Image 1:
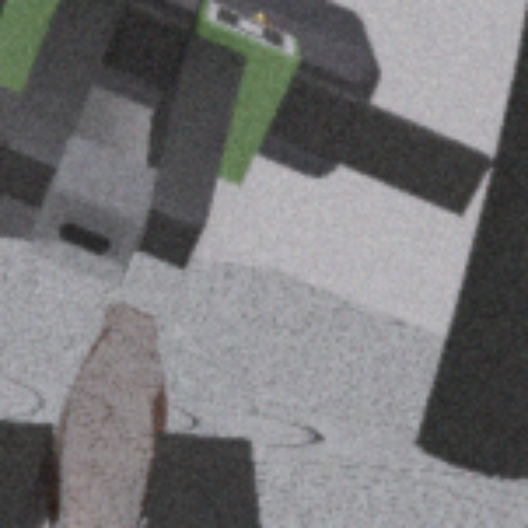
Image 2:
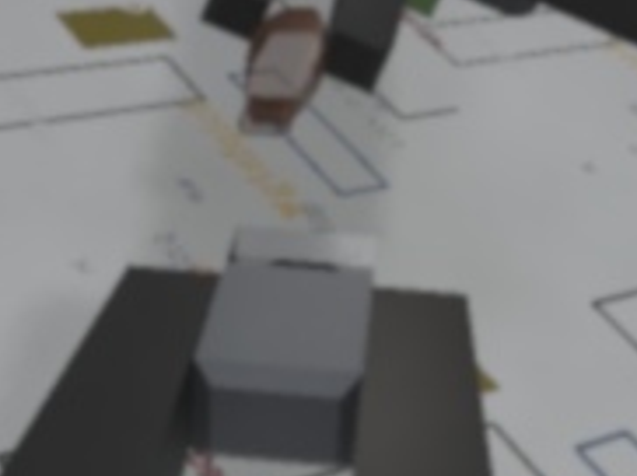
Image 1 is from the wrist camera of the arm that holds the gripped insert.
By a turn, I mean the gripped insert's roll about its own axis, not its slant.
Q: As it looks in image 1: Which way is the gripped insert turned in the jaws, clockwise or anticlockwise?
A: clockwise
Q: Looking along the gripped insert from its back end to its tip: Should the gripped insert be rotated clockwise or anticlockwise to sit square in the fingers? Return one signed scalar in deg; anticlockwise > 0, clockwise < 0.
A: 21
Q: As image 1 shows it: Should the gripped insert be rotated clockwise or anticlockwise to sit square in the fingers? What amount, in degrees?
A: anticlockwise, 21 degrees
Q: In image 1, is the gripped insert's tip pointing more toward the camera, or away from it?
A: away
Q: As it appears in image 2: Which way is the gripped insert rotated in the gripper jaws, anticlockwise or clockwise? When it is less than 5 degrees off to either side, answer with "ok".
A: anticlockwise
